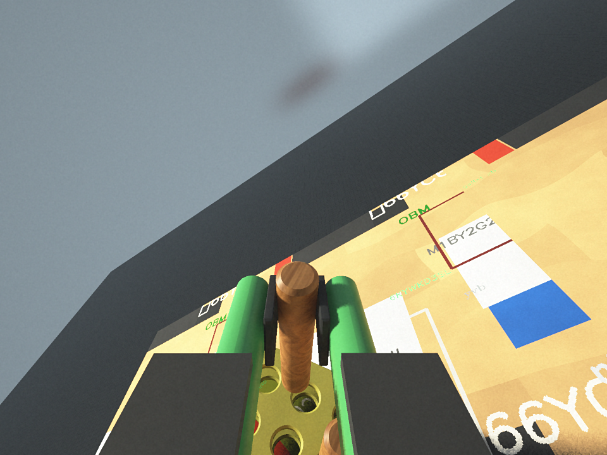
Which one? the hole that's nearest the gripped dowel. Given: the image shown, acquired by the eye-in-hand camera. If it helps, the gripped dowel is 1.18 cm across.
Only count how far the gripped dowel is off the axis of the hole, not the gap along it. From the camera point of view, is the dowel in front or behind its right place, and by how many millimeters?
Behind, 3 mm
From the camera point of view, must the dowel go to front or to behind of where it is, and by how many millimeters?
To front, 3 mm
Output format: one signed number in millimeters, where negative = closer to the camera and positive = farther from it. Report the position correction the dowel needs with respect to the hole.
-3
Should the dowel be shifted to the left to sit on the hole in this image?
No
